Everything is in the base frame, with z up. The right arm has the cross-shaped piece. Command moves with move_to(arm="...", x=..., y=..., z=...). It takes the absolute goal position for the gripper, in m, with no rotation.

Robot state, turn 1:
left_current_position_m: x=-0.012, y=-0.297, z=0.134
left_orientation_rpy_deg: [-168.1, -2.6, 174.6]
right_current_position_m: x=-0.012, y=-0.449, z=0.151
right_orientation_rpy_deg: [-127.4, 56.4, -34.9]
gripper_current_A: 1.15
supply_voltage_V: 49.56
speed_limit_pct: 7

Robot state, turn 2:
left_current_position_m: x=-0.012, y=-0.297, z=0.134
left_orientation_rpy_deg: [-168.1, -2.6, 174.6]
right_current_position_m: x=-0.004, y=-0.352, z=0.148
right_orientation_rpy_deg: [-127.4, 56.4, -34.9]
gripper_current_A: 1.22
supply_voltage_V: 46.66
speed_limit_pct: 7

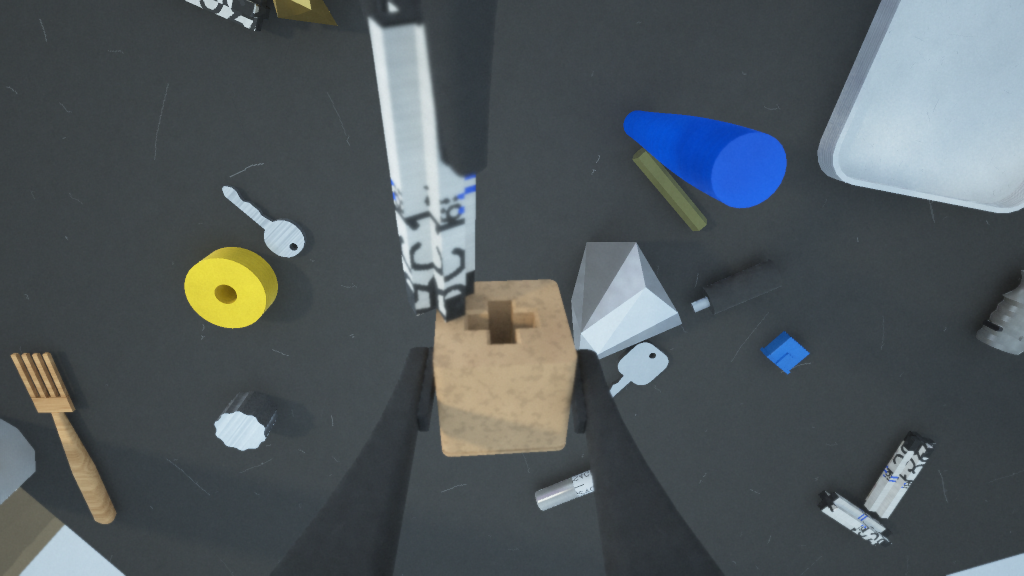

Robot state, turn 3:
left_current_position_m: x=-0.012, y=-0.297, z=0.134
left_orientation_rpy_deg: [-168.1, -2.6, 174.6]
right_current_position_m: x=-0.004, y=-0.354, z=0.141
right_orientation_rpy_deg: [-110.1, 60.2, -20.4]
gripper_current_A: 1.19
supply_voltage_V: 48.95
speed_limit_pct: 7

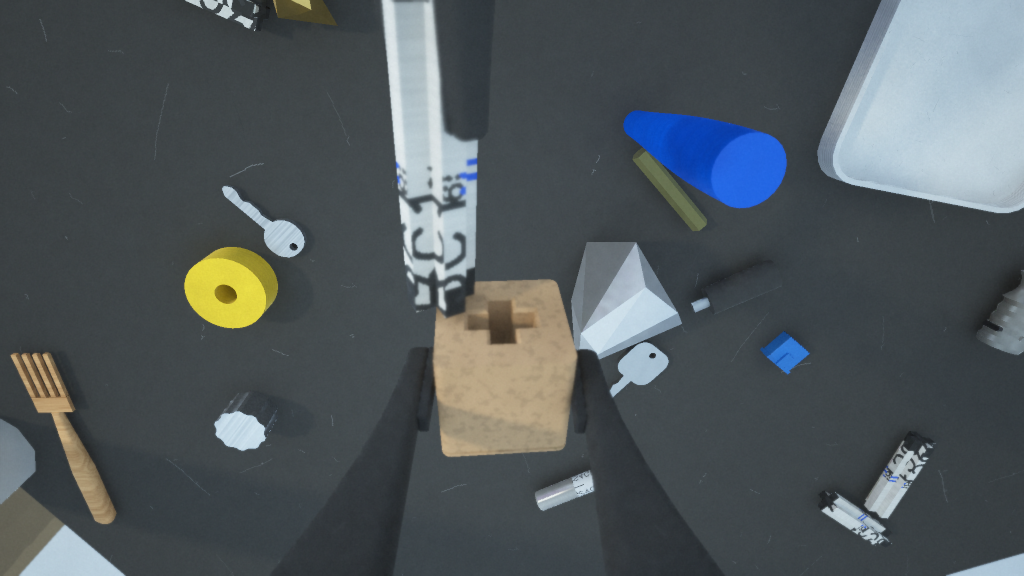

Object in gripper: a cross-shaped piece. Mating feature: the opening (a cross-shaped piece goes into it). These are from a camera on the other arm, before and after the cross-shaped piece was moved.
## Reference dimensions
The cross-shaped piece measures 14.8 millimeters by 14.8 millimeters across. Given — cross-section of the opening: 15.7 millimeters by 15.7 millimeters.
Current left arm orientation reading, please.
[-168.1, -2.6, 174.6]
